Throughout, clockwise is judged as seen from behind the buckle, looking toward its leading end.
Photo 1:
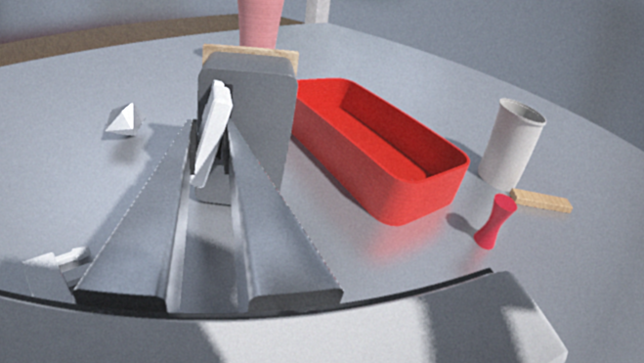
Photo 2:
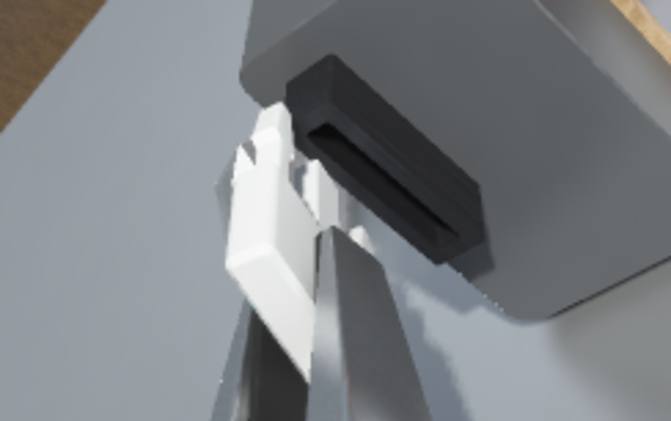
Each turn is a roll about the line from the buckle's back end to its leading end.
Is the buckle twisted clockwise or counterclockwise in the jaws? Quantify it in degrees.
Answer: clockwise, 17 deg
